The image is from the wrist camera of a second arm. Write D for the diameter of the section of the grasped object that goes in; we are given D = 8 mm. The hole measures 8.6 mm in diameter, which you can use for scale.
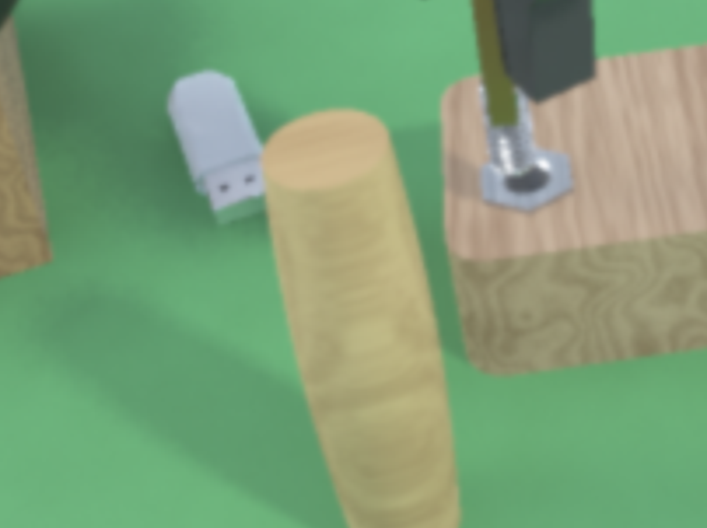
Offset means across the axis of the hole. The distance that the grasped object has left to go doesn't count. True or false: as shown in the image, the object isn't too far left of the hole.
False
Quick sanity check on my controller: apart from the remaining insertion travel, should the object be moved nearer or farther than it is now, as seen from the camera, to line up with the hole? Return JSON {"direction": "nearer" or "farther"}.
{"direction": "farther"}
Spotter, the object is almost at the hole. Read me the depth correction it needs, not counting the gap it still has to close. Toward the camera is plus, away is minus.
-7 mm
